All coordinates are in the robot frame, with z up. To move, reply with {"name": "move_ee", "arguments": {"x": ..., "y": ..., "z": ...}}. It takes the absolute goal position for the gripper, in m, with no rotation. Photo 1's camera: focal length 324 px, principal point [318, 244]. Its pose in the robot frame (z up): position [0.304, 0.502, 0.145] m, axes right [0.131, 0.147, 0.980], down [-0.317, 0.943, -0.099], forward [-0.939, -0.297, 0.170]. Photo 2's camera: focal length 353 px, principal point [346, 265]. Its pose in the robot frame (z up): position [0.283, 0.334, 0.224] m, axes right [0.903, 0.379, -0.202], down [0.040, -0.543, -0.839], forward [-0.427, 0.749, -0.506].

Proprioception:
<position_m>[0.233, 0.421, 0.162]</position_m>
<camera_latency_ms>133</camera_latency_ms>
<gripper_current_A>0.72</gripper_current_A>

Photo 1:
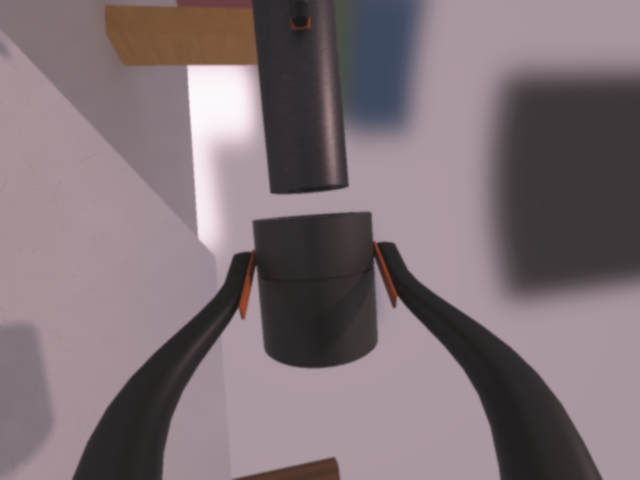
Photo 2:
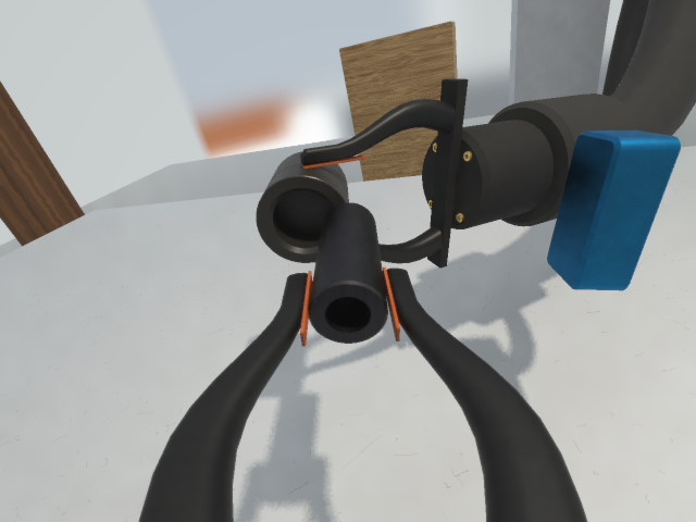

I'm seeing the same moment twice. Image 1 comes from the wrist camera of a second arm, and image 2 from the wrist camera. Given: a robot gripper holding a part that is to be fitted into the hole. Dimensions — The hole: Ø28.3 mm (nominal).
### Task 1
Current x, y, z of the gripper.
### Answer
[0.233, 0.421, 0.162]
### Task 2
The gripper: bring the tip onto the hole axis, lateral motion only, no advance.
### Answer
{"name": "move_ee", "arguments": {"x": 0.215, "y": 0.413, "z": 0.165}}
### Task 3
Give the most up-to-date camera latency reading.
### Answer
133 ms
